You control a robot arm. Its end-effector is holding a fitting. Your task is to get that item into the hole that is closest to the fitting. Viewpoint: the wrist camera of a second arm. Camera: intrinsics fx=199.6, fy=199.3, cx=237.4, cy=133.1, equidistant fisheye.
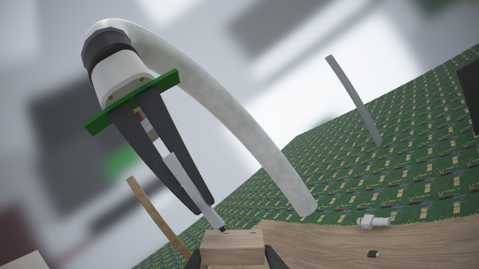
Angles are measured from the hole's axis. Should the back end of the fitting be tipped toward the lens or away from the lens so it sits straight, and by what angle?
Toward the lens, 7°
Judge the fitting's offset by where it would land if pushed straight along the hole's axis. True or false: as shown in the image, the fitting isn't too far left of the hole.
False
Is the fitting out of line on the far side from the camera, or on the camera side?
On the camera side, 3 mm.
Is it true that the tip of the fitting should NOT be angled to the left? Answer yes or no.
no
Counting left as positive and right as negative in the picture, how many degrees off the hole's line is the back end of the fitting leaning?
32°
